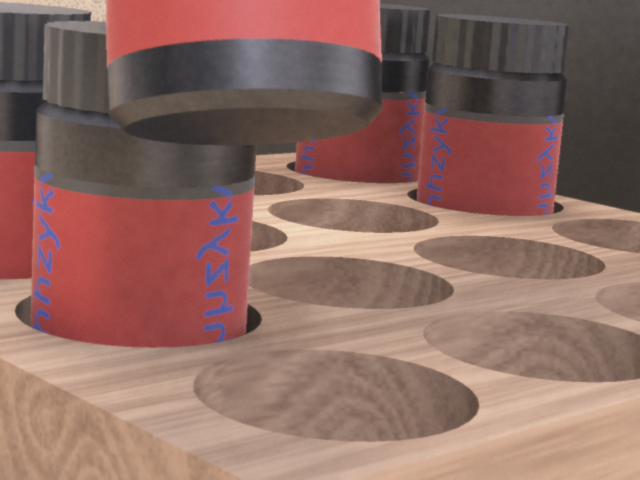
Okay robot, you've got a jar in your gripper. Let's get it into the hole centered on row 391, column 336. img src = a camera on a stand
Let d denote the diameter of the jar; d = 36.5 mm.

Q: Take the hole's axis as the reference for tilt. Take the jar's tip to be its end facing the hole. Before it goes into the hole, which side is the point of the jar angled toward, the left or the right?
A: It's angled toward the right.
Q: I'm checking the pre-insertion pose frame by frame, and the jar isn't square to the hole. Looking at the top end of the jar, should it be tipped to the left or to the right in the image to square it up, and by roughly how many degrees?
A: To the right, about 5.5°
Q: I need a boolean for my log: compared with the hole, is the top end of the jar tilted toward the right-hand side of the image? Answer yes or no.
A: no
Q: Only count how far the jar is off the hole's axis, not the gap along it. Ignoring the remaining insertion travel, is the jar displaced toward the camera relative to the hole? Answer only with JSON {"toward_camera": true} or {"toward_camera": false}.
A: {"toward_camera": true}
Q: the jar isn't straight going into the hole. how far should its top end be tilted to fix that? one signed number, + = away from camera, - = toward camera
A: -16.1°
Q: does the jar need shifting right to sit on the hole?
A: yes
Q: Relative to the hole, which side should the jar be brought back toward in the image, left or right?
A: Right
